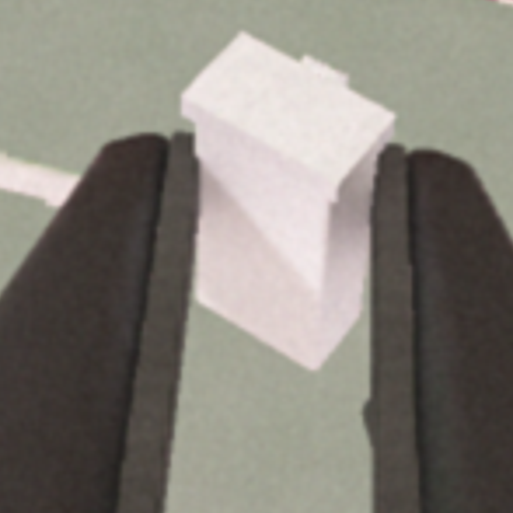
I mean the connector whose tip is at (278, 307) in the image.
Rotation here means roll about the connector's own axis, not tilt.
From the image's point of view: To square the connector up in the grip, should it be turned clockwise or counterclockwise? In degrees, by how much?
32° counterclockwise
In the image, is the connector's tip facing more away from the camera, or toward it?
Away
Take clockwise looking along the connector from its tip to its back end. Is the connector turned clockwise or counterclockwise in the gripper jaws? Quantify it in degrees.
32° counterclockwise
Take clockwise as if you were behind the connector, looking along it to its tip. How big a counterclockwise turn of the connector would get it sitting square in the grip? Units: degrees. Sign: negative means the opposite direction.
32
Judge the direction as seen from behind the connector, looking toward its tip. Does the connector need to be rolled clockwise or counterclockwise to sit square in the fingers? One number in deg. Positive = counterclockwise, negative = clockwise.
32
